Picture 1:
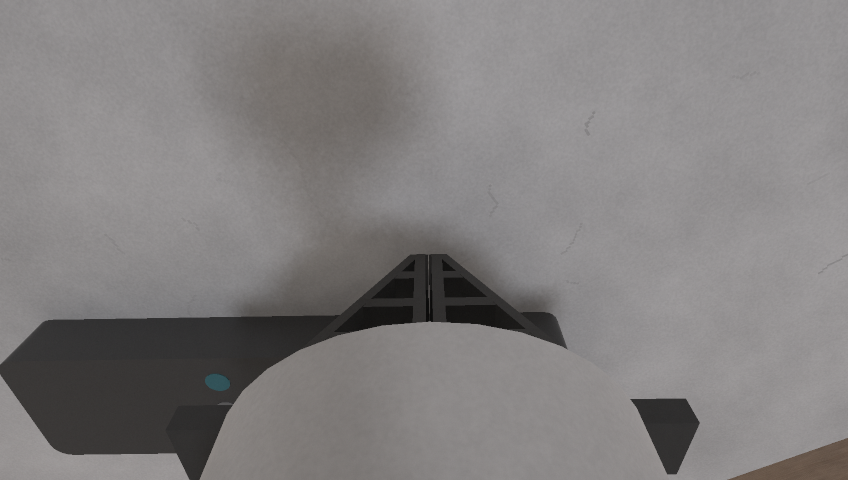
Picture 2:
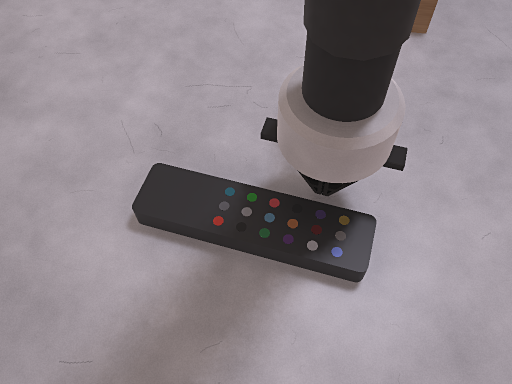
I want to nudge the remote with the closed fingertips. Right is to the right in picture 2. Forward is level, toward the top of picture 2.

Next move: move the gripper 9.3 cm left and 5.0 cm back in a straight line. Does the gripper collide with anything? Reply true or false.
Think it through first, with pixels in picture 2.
Path of the gripper's tip: [323, 187] to [189, 251]
Height above the table: 0.6 cm to 0.6 cm
After 1.8 cm, a finger hits the remote at [290, 195].
Answer: true
